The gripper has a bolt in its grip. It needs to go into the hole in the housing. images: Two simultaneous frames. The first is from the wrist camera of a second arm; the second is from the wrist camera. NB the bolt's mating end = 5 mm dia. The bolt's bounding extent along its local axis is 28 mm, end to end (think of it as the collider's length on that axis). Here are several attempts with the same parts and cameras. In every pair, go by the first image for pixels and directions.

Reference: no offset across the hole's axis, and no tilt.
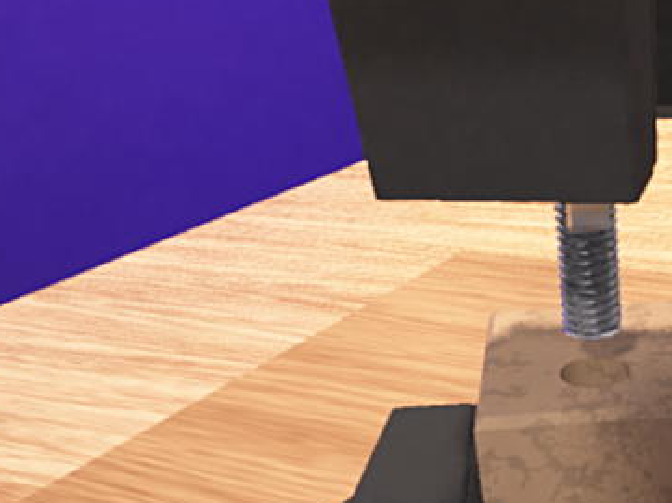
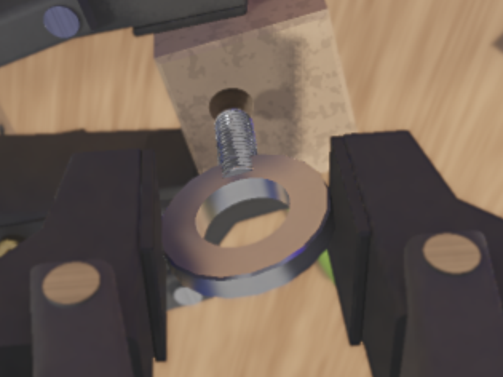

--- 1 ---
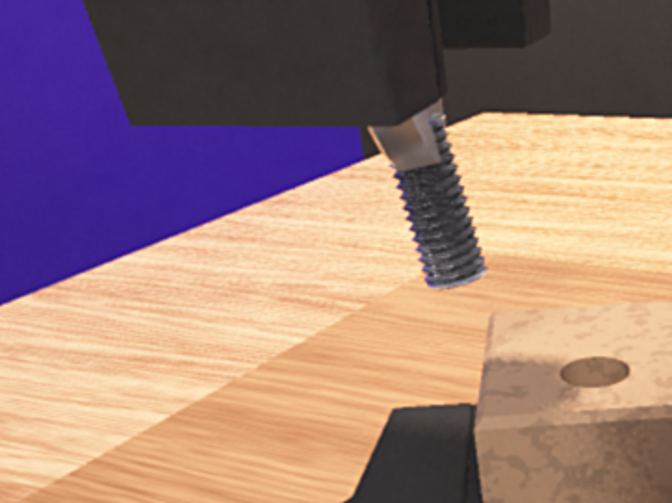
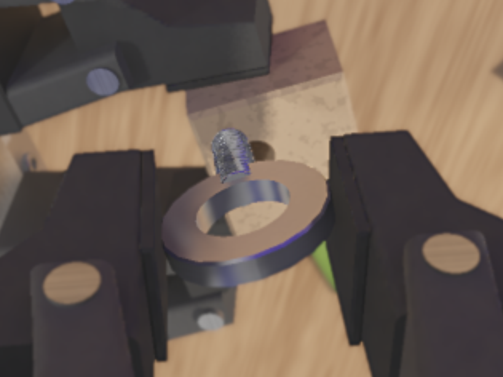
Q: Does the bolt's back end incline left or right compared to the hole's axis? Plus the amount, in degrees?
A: 9° left
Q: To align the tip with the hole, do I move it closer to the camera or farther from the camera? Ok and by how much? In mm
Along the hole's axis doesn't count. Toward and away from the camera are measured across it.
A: 1.1 mm farther
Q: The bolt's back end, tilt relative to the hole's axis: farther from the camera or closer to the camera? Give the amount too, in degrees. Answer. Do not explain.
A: 5° farther
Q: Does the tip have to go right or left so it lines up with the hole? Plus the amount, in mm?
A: 10.2 mm right
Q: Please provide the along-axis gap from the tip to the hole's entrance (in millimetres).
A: 9.4

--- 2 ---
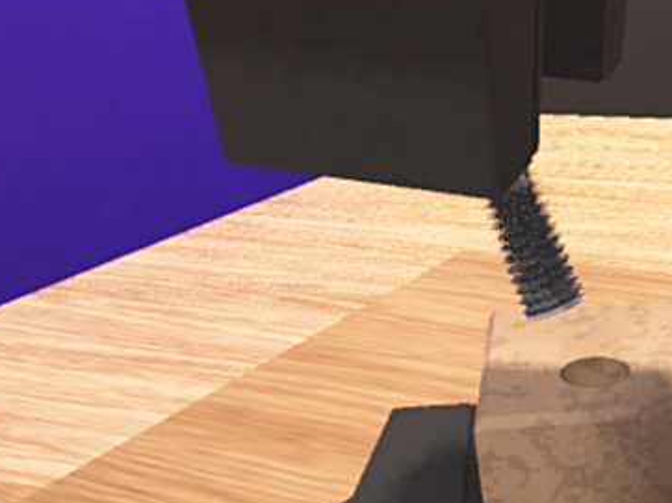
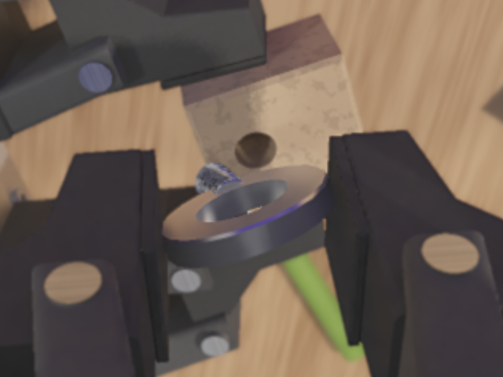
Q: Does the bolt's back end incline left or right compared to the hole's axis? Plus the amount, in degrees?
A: 17° left
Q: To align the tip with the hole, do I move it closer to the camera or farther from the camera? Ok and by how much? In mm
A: 6.2 mm farther
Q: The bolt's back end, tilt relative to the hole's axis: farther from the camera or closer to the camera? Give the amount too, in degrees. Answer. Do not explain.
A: 13° farther
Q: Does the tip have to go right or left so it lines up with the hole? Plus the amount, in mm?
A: 2.7 mm right
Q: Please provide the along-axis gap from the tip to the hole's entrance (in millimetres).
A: 8.4

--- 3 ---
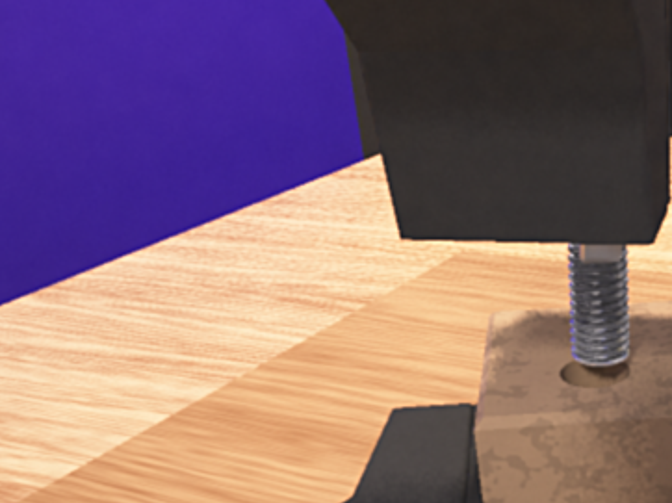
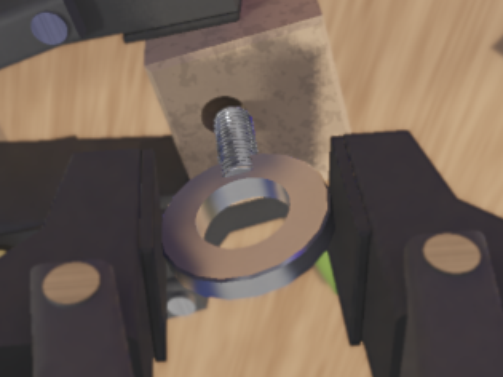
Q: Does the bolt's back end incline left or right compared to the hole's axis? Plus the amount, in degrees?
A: 1° right
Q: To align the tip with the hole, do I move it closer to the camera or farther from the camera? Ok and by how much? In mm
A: 1.0 mm closer
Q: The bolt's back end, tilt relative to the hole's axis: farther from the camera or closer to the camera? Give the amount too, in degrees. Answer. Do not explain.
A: 0°
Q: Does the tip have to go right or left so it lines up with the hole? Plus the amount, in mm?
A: 0.5 mm left
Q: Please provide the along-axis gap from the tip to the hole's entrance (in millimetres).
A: 1.1

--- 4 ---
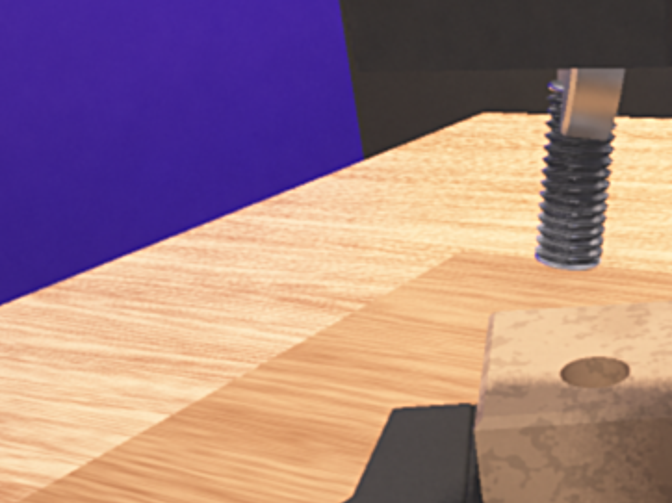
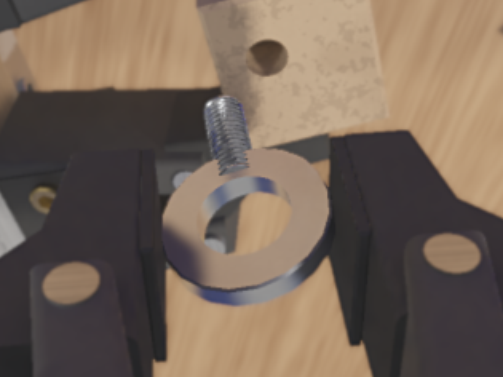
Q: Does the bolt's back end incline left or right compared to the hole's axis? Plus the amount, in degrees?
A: 9° right
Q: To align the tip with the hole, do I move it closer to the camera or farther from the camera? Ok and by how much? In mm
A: 6.5 mm farther
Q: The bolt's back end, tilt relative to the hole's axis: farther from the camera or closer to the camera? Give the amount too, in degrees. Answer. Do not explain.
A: 3° farther
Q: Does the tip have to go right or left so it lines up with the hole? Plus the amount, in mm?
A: 1.6 mm right
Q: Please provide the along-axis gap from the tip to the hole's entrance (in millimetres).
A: 12.1

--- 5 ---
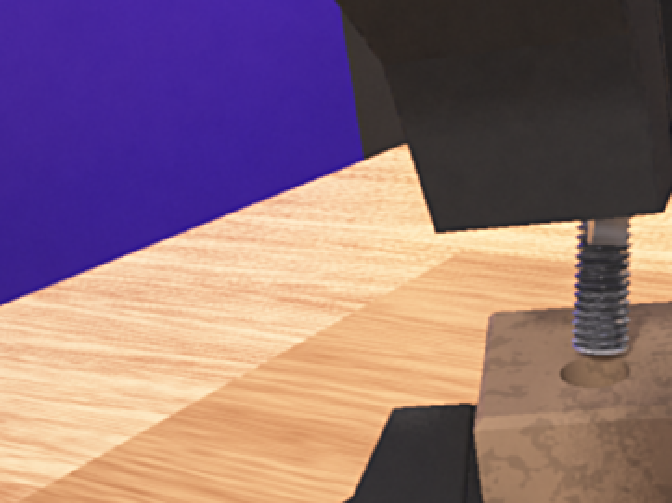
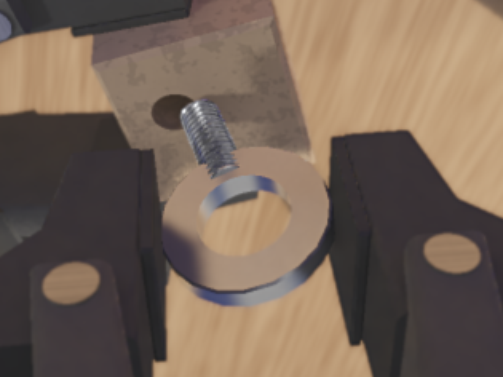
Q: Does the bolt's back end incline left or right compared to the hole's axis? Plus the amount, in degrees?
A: 5° right
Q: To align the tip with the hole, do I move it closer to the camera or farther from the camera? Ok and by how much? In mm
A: 2.9 mm closer
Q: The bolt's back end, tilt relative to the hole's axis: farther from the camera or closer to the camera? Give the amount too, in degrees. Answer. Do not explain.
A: 13° farther
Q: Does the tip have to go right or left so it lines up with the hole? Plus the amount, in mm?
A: 0.5 mm left
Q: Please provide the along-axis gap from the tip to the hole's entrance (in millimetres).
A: 0.7
